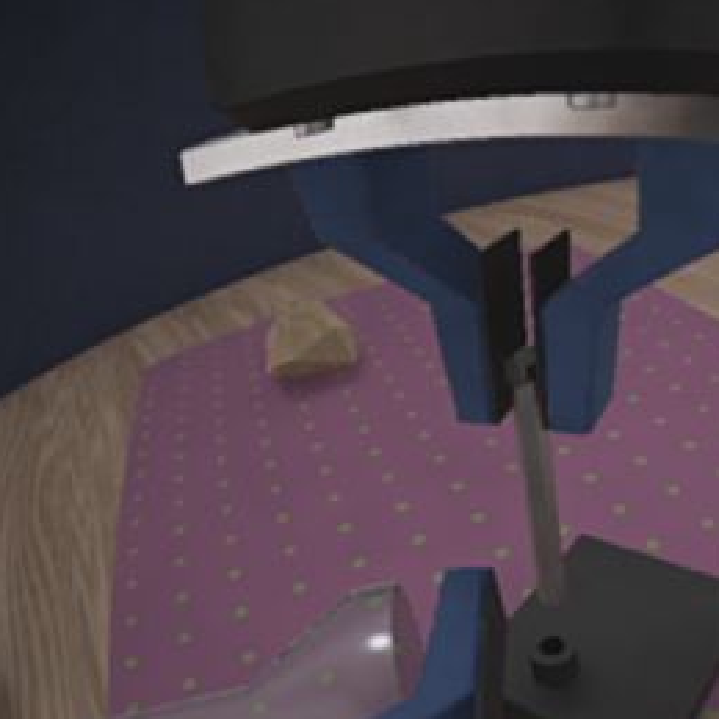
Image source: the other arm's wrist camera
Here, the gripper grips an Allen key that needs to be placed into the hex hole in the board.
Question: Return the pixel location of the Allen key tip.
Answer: (552, 596)

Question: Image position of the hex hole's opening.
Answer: (552, 645)

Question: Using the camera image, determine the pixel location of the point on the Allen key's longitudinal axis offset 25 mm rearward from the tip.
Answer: (540, 497)

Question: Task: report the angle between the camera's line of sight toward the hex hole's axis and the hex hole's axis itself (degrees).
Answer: 42

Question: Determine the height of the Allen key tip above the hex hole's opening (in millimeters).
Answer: 15.8

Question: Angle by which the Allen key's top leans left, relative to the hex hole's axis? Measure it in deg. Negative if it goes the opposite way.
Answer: 0

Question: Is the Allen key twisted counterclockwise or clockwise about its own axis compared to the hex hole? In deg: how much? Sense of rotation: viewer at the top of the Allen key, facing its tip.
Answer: Hard to tell from this view: probably between 15° clockwise and 18° counterclockwise. I'd look again from closer, or from another side.

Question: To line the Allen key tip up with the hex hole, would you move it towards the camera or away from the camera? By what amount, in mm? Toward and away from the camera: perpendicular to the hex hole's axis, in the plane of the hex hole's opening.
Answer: 0.9 mm away

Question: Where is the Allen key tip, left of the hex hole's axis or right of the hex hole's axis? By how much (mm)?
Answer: 1.5 mm right

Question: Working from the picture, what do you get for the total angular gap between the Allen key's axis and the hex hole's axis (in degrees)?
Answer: 1
